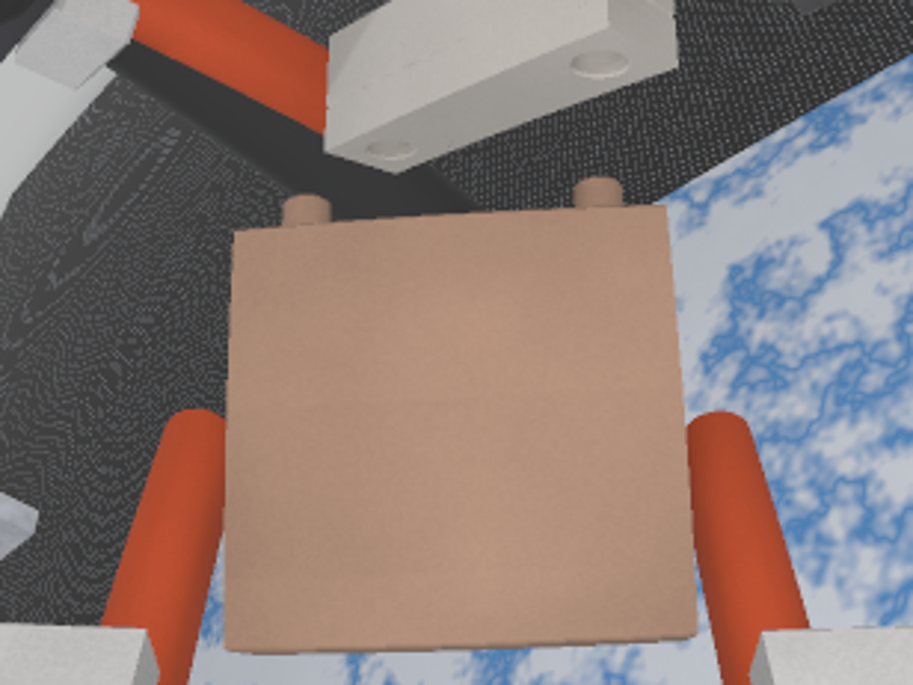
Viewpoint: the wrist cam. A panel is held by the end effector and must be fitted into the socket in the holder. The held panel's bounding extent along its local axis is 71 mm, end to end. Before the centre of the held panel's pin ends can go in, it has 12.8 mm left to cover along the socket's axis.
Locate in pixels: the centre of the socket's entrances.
[485, 109]

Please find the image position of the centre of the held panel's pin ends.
[450, 192]

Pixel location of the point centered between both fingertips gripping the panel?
[457, 447]

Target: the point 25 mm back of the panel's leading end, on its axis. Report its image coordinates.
[453, 339]

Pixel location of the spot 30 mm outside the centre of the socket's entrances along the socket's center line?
[487, 289]

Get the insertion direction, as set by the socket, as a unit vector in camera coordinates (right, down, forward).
[-0.01, -1.00, 0.09]

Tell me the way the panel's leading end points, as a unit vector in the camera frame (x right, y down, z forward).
[-0.03, -0.98, 0.20]

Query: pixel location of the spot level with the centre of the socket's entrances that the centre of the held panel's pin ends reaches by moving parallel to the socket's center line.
[450, 119]

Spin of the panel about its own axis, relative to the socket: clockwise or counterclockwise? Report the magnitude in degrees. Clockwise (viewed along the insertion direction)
41° clockwise

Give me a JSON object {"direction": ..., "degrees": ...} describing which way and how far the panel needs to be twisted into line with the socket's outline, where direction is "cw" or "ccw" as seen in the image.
{"direction": "ccw", "degrees": 41}

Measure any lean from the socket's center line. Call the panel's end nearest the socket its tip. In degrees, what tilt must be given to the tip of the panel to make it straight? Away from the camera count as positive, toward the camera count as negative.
-7°

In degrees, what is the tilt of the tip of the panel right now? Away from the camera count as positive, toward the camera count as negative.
+7°

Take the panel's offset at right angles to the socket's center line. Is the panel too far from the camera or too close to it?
Too far from the camera, by 3.9 mm.

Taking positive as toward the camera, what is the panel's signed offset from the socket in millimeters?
-3.9 mm

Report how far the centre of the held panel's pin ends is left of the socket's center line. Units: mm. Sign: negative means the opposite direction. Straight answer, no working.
5.7

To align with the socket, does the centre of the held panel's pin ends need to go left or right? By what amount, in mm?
5.7 mm right

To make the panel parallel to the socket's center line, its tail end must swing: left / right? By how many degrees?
1° left

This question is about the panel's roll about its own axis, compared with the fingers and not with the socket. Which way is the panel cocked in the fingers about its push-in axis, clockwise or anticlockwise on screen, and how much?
anticlockwise, 5°

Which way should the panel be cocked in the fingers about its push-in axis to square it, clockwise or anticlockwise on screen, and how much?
clockwise, 5°

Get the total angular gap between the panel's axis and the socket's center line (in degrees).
7
